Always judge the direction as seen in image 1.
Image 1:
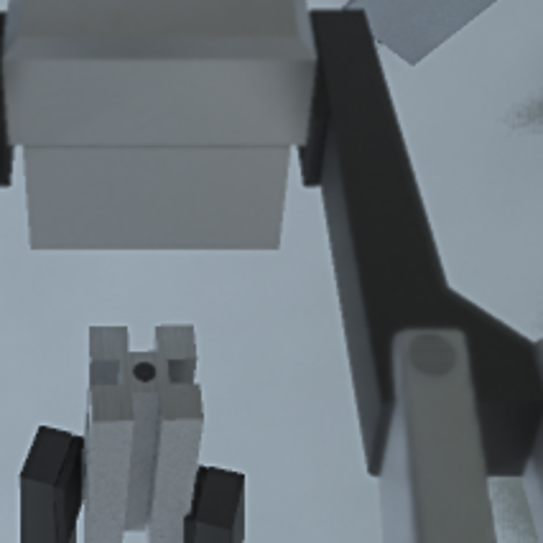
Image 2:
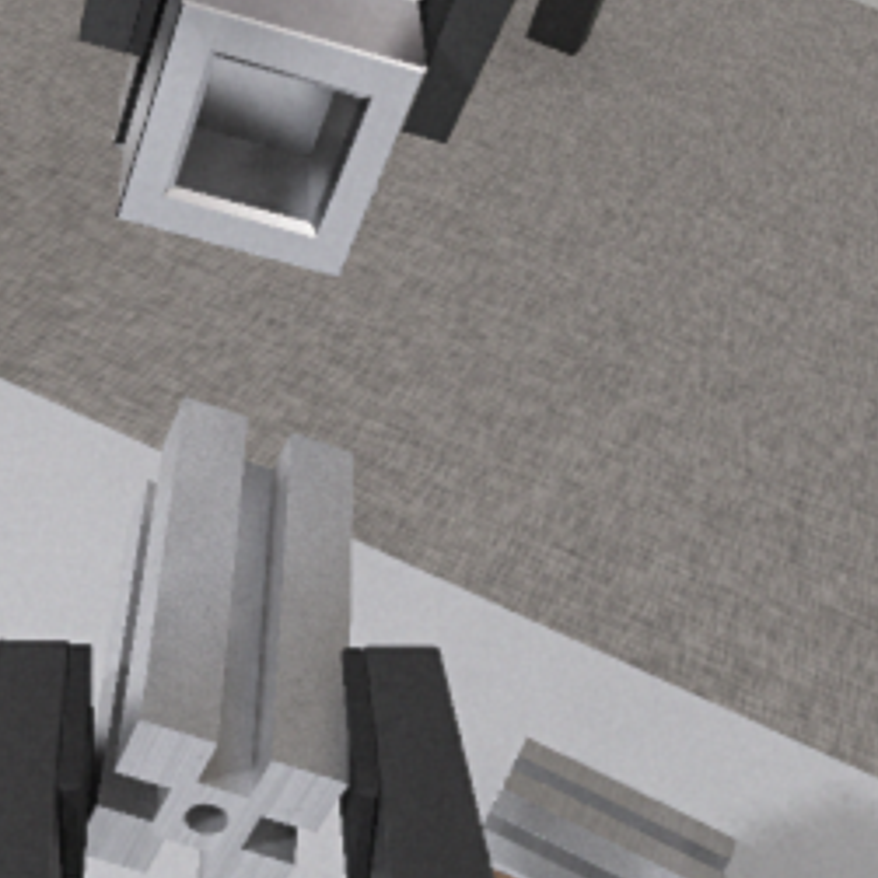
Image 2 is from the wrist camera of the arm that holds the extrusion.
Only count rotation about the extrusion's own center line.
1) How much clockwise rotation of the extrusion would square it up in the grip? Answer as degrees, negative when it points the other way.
19
